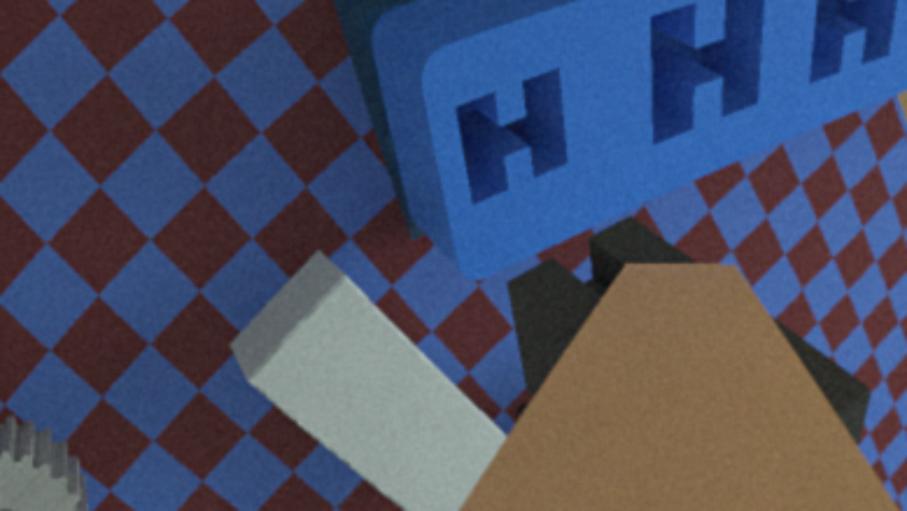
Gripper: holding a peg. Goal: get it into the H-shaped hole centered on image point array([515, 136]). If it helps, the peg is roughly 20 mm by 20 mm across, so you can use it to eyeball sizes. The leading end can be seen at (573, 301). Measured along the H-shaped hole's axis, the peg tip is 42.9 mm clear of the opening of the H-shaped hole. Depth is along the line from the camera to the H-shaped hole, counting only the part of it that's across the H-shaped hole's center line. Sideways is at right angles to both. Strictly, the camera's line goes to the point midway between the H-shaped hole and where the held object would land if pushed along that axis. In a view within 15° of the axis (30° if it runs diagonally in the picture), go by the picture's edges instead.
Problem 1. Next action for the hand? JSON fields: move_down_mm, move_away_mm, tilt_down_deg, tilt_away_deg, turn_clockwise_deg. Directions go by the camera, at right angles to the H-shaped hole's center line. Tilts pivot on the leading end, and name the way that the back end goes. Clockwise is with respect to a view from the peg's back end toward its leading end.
{"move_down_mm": -13.2, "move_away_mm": 8.2, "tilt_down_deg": 3, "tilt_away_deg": -2, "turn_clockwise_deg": 0}
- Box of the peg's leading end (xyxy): [510, 220, 627, 379]
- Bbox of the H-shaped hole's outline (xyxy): [457, 67, 567, 205]
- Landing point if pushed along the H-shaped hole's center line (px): (436, 170)
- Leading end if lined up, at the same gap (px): (663, 255)
